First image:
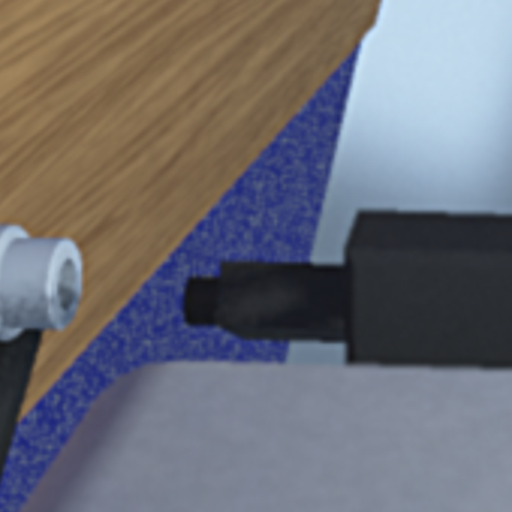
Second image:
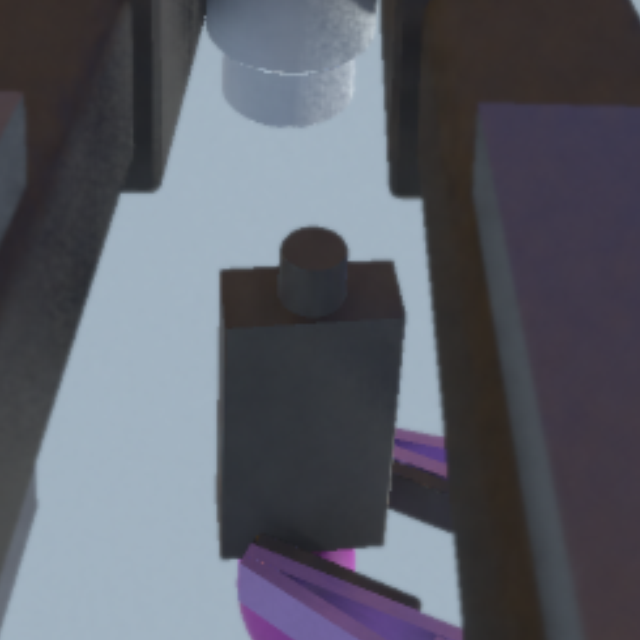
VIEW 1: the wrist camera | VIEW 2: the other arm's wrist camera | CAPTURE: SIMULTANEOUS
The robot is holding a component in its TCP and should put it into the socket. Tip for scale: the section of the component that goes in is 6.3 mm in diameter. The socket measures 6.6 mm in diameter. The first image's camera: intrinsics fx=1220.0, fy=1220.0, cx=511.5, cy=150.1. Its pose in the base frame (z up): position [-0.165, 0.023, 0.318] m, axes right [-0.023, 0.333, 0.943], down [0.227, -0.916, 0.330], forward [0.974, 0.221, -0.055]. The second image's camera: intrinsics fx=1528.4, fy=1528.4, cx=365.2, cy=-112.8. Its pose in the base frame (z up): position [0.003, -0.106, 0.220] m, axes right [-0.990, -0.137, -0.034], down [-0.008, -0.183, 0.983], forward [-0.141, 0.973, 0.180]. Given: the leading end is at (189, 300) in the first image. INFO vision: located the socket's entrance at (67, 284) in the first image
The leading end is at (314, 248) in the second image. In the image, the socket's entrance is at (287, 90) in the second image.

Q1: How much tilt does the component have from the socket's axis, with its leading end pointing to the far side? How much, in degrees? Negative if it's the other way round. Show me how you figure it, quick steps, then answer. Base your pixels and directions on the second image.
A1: Leading end at (314, 248)
30 mm back along its center line: (301, 476)
If it were straight, that would be at (300, 476)
The difference has a component of 0.1 px to the near side
At about 8.03 px/mm, that's 0.1 / 8.03 = 0.0 mm
Its back end leans asin(0.0 / 30) = 0° that way
Final answer: 0

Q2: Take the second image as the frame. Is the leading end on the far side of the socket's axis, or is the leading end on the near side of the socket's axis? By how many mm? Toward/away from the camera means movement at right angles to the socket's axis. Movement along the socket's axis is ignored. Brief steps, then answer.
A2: The second image: leading end at (314, 248), socket at (287, 90)
The first image: leading end at (189, 300), socket at (67, 284)
Let g be the gap along the axis, d the offset away from the second image's camera, and s the offset to the right in the second image
s ≈ 3.2 mm
In the second image it looks 14.2 mm out along the axis: 0.81 g - 0.59 d + 0.01 s = 14.2
In the first image it looks 1.6 mm across the axis (down is positive): -1.0 d + 0.01 s = 1.6
Solving: g = 16.3 mm, d = -1.6 mm
Final answer: near side, 1.6 mm
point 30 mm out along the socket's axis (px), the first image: (303, 291)
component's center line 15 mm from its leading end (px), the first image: (309, 304)
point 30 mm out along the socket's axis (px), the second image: (275, 343)
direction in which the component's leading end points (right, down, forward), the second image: [0.06, -0.88, -0.47]
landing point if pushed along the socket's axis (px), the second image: (323, 103)
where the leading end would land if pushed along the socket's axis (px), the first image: (57, 296)
